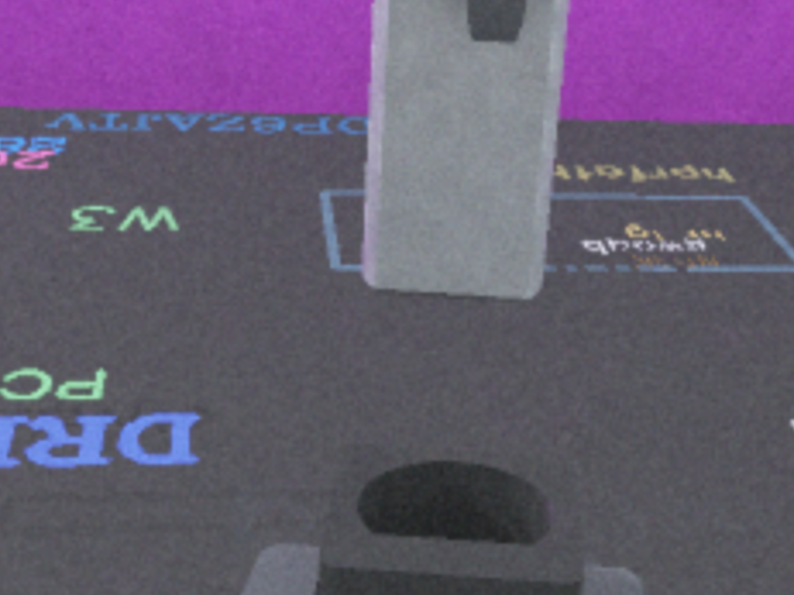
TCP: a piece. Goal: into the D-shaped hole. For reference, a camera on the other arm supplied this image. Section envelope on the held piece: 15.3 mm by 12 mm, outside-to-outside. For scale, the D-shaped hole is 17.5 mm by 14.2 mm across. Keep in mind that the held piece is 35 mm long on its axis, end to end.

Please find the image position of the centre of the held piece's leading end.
[452, 282]
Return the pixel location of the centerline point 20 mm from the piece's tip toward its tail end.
[468, 48]
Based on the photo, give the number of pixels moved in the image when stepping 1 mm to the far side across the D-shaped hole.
5.6
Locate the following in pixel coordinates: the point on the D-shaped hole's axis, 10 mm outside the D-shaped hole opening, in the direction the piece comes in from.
[462, 406]
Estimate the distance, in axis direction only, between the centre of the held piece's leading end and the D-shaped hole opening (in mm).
20.3 mm
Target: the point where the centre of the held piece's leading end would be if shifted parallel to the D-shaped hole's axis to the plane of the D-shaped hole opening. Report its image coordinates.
[437, 492]
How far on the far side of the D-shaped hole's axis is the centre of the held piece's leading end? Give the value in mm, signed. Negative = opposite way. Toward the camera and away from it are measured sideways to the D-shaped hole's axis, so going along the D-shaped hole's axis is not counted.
2.6
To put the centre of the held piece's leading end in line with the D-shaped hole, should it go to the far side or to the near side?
near side
